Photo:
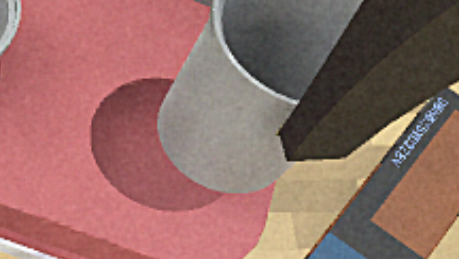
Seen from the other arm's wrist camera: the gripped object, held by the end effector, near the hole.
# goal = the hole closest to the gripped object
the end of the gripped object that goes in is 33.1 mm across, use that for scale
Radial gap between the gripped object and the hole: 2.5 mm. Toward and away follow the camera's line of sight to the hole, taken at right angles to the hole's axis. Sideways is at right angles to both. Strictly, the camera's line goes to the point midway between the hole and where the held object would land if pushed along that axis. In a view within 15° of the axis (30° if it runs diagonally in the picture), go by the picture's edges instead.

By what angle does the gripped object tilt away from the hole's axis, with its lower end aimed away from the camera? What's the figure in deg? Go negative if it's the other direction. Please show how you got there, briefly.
If it were straight, the gripped object would be seen about 34° from end-on
It's seen about 37° from end-on
Its upper end leans 37 - 34 = 3° away from the camera, so its lower end points towards the camera
Final answer: -3

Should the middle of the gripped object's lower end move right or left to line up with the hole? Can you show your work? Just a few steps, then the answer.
Lower end at (224, 133), hole at (165, 142)
Gap along the axis ≈ 6.8 mm
Pushed straight in, it lands at (214, 145)
Its miss has a component of 42.3 px right
Scale that way ≈ 4.1 px/mm
Offset = 42.3 / 4.1 = 10.3 mm
Final answer: Left

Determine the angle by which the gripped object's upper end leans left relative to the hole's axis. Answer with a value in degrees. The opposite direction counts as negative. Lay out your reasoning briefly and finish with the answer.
Lower end at (224, 133)
30 mm back along its center line: (276, 67)
If it were straight, that would be at (272, 70)
The difference has a component of 2.0 px right
At about 4.73 px/mm, that's 2.0 / 4.73 = 0.4 mm
Its upper end leans asin(0.4 / 30) = 1° that way, so its lower end points left
Final answer: -1

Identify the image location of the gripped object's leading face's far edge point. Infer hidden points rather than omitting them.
(255, 88)

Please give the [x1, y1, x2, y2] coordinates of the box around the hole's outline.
[90, 77, 241, 211]

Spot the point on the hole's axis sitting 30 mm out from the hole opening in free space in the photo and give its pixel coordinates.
(205, 82)

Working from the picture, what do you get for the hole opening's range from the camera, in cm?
27.8 cm

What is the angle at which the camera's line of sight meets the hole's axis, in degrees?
32°

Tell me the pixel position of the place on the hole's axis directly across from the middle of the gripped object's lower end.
(173, 130)
